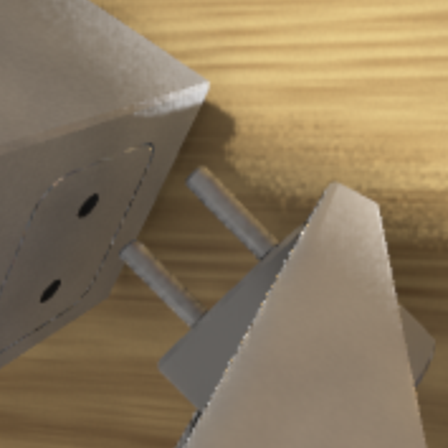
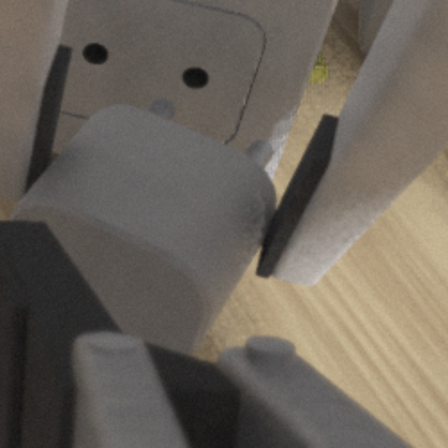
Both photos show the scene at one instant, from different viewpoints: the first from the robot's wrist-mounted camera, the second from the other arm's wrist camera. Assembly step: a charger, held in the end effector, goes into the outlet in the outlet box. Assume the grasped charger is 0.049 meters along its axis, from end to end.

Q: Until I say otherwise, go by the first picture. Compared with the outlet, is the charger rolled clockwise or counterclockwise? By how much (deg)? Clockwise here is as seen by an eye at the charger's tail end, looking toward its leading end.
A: clockwise, 1°
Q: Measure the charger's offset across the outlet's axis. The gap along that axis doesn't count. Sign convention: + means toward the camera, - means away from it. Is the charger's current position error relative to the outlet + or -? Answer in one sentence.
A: The error is +.
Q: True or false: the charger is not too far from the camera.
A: True
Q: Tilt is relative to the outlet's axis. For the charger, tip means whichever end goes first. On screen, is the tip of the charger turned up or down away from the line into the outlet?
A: up
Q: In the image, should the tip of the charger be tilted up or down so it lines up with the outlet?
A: down
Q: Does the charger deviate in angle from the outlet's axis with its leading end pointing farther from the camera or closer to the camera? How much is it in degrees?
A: closer, 9°
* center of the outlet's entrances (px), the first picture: (69, 249)
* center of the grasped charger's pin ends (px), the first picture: (159, 210)
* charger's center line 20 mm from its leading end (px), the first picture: (244, 297)
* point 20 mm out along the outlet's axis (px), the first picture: (165, 315)
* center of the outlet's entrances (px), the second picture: (145, 65)
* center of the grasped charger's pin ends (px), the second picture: (213, 127)
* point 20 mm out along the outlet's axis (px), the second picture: (125, 127)
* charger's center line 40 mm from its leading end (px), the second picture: (121, 254)
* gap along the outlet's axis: 10.1 mm
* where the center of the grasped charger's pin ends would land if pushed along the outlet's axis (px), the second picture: (220, 95)
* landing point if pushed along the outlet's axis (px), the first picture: (109, 176)
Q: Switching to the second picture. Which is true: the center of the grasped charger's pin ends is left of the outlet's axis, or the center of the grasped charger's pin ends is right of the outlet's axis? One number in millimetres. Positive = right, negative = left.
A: +14.7
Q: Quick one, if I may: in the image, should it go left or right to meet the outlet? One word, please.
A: left
